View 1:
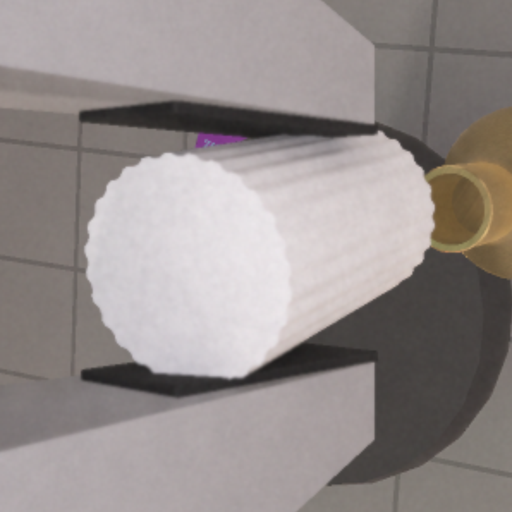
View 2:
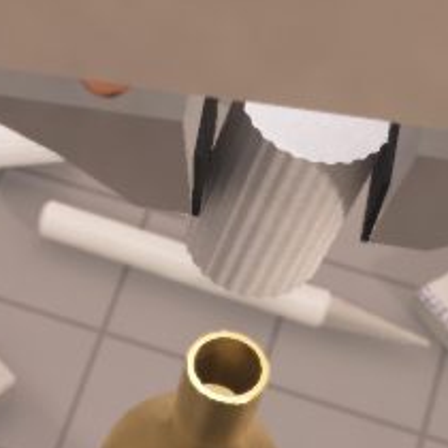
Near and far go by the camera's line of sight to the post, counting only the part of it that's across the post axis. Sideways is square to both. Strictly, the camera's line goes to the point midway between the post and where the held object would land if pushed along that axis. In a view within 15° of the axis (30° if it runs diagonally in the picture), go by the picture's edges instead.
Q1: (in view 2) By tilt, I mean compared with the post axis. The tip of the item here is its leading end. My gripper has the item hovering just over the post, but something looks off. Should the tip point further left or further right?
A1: Further right.

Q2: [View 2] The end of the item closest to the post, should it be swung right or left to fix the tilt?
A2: It should be swung right.

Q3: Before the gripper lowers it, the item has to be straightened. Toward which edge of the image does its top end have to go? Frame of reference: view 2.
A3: Left

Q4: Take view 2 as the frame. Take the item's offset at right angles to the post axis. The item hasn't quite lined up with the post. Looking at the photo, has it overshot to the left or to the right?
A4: It has overshot to the left.

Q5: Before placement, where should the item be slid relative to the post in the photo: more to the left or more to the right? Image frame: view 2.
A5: It should be slid more to the right.
